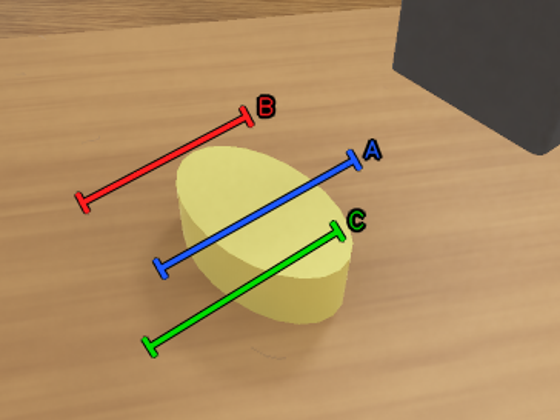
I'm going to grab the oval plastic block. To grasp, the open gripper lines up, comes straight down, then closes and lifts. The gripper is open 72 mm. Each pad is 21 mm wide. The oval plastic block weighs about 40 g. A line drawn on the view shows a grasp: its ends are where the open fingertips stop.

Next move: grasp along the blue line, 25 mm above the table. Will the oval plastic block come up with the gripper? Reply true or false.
false
